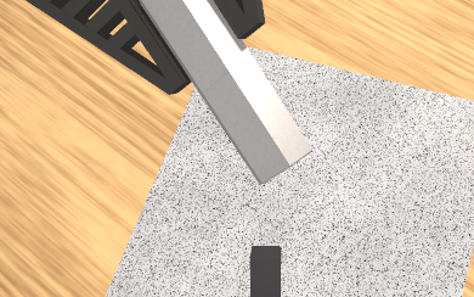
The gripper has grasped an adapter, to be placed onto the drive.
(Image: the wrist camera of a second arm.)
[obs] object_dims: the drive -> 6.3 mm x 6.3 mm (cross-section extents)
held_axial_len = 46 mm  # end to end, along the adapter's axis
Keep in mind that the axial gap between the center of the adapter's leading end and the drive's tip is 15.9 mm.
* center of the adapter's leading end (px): (285, 168)
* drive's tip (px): (265, 252)
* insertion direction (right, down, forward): [-0.01, 0.95, 0.30]
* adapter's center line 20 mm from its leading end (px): (234, 89)

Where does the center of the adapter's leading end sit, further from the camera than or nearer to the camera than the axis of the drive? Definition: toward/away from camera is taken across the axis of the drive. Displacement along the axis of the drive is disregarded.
further

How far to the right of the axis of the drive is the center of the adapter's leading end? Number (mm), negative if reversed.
+4.2
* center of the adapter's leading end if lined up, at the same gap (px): (265, 178)
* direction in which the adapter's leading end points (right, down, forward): [0.55, 0.83, 0.11]
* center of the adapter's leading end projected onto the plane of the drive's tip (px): (284, 235)
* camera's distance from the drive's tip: 9.8 cm

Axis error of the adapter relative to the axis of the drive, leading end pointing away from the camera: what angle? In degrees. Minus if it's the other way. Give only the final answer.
-11

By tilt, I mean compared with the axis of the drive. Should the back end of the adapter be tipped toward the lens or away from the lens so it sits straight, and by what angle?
Toward the lens, 11°

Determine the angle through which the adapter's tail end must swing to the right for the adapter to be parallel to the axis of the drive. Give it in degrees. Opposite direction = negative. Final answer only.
+33

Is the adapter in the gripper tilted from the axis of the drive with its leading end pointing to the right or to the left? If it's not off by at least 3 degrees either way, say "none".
right

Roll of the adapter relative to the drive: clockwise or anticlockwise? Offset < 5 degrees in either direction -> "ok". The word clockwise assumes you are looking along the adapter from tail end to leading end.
clockwise

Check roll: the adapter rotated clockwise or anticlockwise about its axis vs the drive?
clockwise
